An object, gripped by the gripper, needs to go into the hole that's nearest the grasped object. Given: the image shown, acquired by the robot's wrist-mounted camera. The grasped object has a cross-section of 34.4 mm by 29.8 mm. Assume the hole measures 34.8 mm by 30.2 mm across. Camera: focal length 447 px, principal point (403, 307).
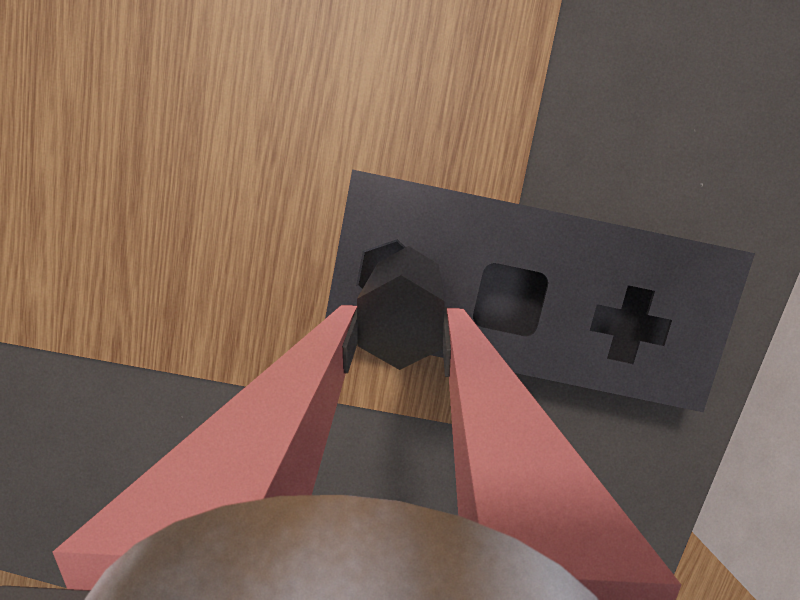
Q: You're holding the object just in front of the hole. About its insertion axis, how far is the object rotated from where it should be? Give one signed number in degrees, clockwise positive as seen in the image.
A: -10°

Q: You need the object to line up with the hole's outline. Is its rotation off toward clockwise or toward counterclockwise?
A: It's off toward counterclockwise.

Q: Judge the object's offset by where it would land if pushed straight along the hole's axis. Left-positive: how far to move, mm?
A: 9.4 mm

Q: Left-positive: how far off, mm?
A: -9.4 mm

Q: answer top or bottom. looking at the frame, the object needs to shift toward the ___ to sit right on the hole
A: top

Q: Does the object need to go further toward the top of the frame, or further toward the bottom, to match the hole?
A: Further toward the top

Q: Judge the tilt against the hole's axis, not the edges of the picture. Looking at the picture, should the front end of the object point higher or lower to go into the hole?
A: lower
